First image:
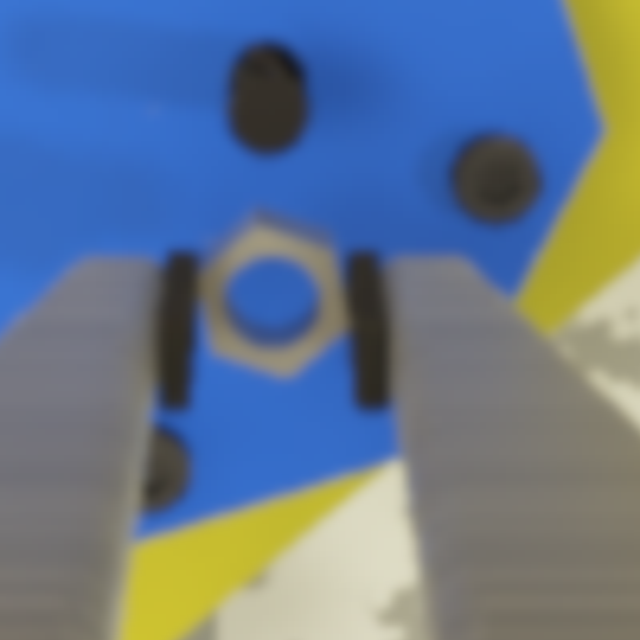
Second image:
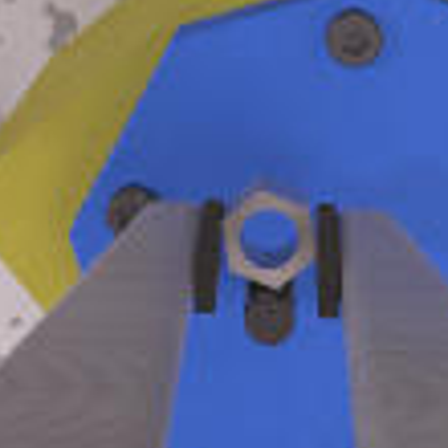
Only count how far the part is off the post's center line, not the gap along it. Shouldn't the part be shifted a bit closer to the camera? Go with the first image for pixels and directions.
Yes

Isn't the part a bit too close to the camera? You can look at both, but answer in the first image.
No
